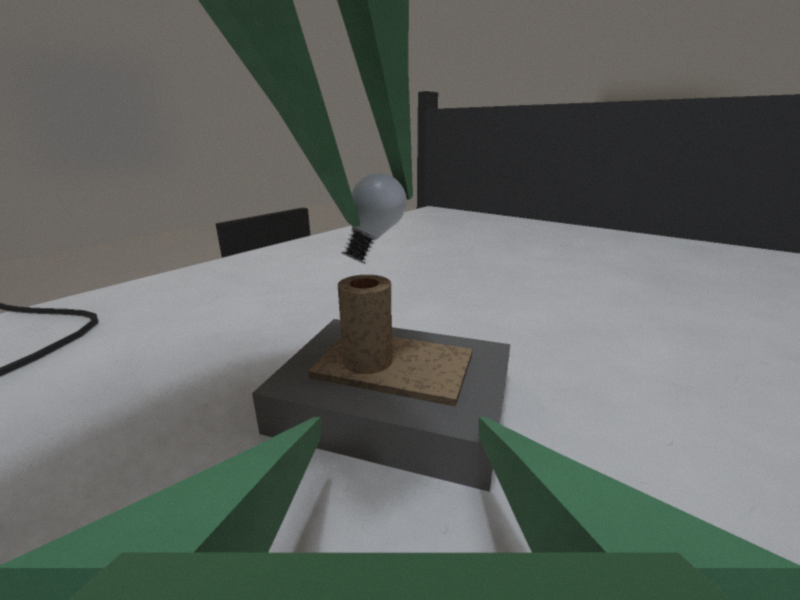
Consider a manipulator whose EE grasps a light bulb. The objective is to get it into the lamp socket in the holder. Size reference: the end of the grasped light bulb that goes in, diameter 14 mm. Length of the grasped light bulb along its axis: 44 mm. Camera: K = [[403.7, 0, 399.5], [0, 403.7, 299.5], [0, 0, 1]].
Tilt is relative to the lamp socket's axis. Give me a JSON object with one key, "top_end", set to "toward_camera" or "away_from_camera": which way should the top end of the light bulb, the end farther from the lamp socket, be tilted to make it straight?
{"top_end": "toward_camera"}

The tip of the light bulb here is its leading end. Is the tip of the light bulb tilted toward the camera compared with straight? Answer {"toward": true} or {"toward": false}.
{"toward": true}

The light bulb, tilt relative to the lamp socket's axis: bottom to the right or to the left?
left

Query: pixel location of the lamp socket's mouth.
(364, 283)

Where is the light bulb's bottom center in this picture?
(353, 259)

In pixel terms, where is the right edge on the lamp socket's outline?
(379, 282)

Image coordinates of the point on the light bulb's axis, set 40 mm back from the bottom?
(386, 184)

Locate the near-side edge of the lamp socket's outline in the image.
(364, 288)

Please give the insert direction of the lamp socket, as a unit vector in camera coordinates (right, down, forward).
[0.01, 0.92, 0.39]

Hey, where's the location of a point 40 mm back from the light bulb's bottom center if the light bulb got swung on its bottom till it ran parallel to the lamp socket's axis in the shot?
(348, 175)

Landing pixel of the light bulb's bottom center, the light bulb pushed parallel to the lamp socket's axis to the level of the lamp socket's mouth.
(354, 285)
